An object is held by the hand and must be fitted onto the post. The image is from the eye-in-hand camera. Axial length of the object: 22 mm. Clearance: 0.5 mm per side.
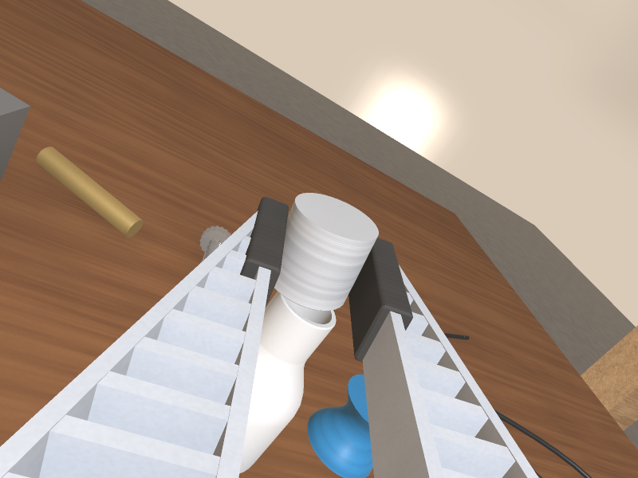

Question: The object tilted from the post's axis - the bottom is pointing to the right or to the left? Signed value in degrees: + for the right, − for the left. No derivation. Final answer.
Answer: 11
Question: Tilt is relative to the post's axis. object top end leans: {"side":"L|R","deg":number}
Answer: {"side":"L","deg":11}
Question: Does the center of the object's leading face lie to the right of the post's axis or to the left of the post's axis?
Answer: left
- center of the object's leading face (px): (306, 284)
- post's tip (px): (309, 303)
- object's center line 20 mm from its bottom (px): (334, 222)
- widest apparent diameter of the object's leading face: 85 px
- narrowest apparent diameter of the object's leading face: 42 px
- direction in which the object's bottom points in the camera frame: [-0.37, 0.83, 0.42]
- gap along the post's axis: 4.9 mm
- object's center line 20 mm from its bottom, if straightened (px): (347, 229)
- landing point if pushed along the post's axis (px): (296, 296)
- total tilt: 11°
